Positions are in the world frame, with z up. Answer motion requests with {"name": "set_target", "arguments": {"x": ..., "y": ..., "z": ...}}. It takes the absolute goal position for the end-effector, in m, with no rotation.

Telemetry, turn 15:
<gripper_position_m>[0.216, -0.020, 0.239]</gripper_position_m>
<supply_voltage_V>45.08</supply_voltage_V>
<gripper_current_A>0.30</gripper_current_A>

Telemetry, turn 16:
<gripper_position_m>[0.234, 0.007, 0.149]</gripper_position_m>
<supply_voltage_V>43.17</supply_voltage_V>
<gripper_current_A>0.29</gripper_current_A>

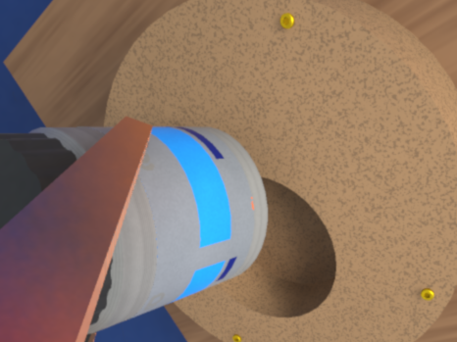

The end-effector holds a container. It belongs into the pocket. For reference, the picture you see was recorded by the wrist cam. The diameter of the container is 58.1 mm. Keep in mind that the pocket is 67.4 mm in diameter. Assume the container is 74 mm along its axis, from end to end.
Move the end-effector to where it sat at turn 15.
{"name": "set_target", "arguments": {"x": 0.216, "y": -0.020, "z": 0.239}}
